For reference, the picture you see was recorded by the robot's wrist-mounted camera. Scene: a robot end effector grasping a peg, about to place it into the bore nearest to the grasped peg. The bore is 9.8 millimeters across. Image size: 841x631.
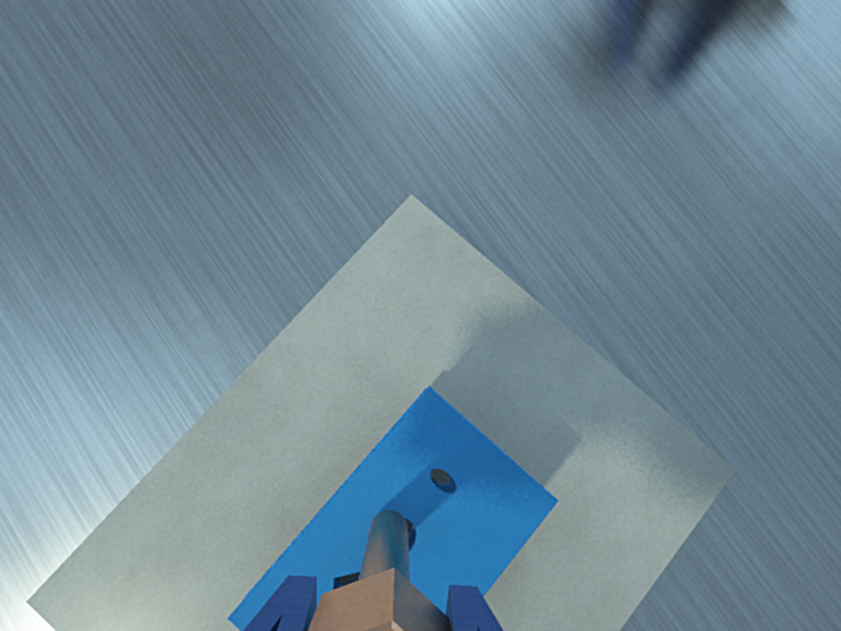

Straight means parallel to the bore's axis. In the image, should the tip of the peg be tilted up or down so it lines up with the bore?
down
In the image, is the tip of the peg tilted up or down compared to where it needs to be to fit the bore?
up
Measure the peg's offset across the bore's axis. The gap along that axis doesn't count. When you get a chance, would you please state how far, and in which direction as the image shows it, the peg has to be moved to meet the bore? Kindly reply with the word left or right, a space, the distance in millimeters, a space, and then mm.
right 2.3 mm
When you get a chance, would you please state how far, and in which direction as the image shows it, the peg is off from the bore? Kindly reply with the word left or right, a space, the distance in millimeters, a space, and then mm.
left 2.3 mm
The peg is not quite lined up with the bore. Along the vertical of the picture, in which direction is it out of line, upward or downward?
Upward
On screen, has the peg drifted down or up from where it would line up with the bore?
Up
